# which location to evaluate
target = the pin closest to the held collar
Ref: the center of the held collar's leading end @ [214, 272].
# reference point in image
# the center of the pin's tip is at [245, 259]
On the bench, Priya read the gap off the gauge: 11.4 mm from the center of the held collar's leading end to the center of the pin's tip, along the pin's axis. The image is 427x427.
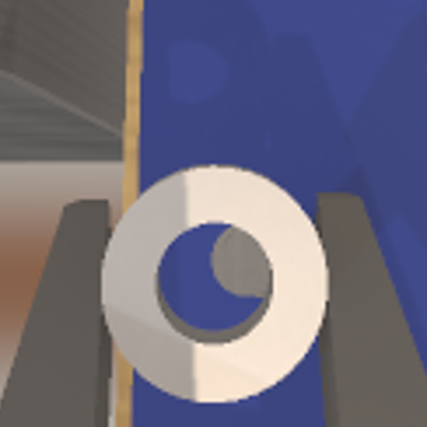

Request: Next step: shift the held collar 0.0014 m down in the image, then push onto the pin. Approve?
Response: Not yet. That move goes the wrong way. Tilt the held collar's rear end 14° left and 7° up in the image, pivoting on its leading end. Shift the held collar 0.0014 m up in the image. Then push it straight on.
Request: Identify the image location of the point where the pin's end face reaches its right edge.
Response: [280, 258]
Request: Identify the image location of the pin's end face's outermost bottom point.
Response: [245, 296]
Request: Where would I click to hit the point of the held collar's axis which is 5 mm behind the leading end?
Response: [214, 279]
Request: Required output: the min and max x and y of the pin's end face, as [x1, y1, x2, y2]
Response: [211, 222, 280, 295]
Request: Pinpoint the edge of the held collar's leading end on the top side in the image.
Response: [215, 163]
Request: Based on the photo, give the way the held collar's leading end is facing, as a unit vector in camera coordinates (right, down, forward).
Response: [-0.04, 0.19, 0.98]
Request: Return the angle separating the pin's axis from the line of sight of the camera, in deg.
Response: 13°
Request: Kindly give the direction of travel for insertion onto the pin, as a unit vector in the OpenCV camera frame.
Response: [0.21, 0.30, 0.93]
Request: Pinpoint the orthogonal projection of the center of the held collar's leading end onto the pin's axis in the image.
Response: [213, 254]
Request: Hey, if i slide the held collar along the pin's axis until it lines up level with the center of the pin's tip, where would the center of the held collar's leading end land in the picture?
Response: [247, 275]
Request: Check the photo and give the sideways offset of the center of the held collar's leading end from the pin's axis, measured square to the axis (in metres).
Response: 0.0014 m
